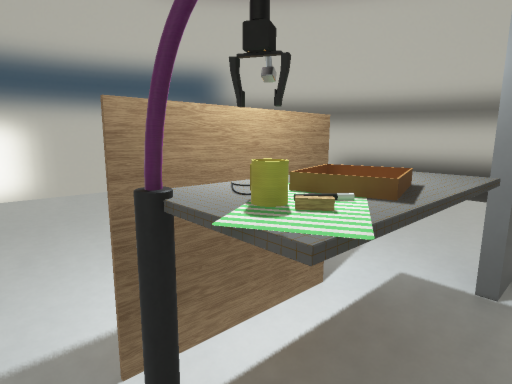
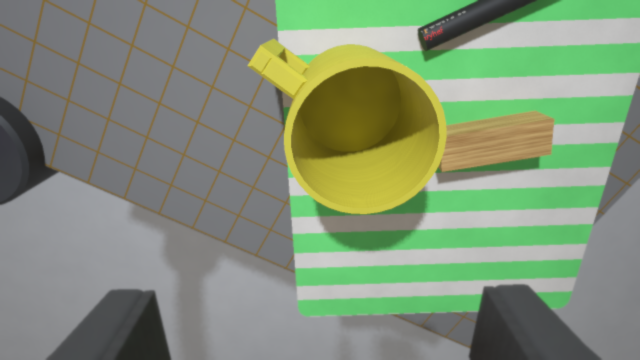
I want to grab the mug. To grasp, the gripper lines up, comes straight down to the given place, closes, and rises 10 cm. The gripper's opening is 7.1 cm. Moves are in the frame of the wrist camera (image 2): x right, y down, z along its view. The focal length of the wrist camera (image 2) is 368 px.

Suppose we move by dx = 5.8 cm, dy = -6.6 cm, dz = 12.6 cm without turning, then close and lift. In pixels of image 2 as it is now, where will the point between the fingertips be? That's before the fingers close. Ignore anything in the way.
[421, 121]

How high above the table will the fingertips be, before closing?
6.6 cm

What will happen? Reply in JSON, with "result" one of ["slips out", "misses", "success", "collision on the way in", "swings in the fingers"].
{"result": "success"}

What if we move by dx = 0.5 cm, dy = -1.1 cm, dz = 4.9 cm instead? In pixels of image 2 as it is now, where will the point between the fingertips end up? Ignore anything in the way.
[333, 241]

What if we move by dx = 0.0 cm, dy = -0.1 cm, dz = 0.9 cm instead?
[320, 305]

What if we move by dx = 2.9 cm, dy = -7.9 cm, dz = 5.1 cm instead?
[399, 54]
